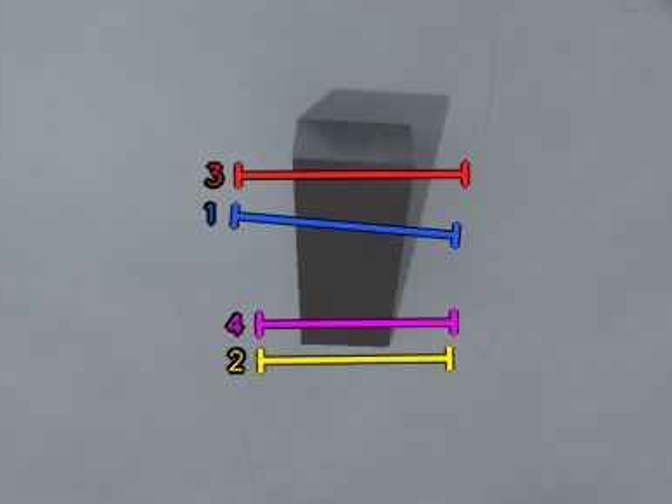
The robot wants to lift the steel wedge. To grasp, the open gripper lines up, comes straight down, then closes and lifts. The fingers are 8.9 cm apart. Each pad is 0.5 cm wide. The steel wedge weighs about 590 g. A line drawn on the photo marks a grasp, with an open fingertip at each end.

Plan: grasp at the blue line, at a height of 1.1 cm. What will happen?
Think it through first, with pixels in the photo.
Open fingertips: [234, 215] and [455, 235]
Way in: clear.
The fingers overlap it by 1.0 cm from their tips.
Width at the pads: 4.2 cm
Once gripped, the pads press on it head-on.
Weight: about 590 g
Center of mass: [350, 227], 0.1 cm horizontally from the middle of where it's gripped
The pads can hold that.
Answer: It's held firmly, and lifts cleanly.
